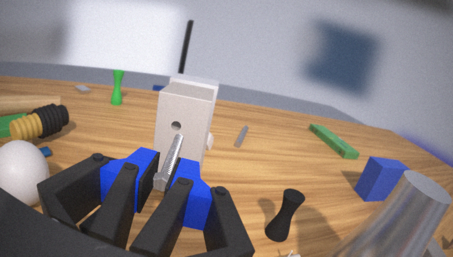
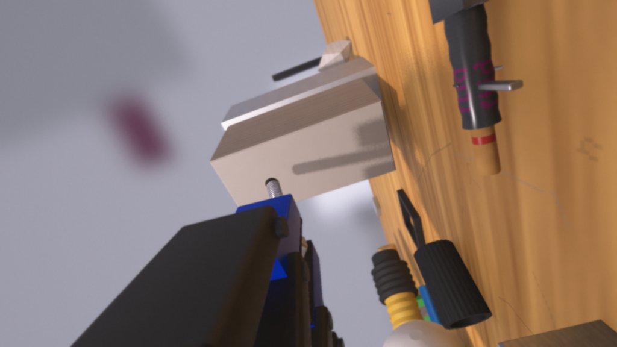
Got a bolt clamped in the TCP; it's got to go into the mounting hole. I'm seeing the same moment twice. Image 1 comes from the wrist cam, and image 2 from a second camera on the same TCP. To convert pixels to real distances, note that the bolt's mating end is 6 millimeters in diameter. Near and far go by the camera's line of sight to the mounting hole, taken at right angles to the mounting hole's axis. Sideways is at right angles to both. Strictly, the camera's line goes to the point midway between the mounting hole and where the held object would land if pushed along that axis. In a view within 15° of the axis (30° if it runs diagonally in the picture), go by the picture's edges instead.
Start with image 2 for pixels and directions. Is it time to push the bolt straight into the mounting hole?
No. Tilt the bolt's tail end 11° left and 5° to the far side, pivoting on its leading end. Shift the bolt 5.5 mm to the far side. Then slide it straight in.
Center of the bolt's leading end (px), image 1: (179, 137)
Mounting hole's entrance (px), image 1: (176, 125)
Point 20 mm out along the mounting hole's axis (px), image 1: (169, 137)
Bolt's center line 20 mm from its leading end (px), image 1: (171, 157)
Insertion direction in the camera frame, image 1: [-0.02, -0.34, 0.94]
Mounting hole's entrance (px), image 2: (272, 183)
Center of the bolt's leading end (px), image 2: (273, 186)
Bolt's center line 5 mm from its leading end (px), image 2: (274, 192)
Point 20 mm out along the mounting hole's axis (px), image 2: (269, 210)
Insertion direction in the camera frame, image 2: [-0.06, -0.53, 0.84]
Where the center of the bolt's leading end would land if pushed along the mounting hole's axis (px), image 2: (274, 174)
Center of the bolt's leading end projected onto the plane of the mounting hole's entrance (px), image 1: (182, 131)
